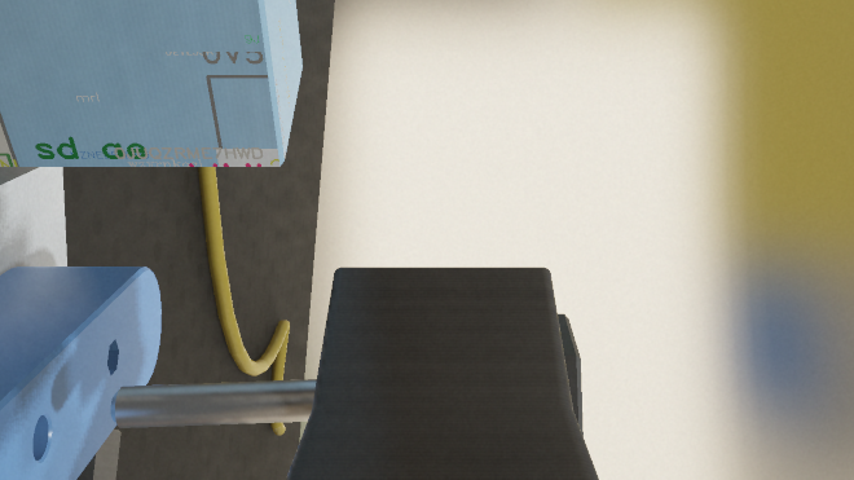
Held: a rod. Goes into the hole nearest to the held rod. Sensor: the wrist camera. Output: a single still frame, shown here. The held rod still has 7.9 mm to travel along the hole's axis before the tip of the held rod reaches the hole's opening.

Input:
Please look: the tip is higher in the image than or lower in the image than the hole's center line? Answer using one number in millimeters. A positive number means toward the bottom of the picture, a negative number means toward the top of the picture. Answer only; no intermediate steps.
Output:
-3
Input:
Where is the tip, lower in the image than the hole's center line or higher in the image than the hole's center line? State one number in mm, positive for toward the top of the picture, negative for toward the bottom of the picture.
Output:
3
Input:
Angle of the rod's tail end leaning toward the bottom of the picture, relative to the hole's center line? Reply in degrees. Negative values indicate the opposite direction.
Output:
-2
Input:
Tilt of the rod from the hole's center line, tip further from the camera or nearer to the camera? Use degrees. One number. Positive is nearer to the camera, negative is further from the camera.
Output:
-2
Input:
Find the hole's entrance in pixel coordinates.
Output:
[42, 437]
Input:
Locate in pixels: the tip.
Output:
[115, 407]
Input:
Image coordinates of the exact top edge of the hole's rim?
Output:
[45, 415]
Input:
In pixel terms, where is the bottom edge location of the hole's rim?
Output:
[40, 460]
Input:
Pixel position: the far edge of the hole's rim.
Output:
[50, 437]
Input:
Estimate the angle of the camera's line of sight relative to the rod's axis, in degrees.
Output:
70
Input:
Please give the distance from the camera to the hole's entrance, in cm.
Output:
12.5 cm
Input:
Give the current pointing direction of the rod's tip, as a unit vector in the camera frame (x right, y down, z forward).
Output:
[-1.00, 0.05, 0.03]
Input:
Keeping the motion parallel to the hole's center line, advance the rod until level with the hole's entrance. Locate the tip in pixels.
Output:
[45, 407]
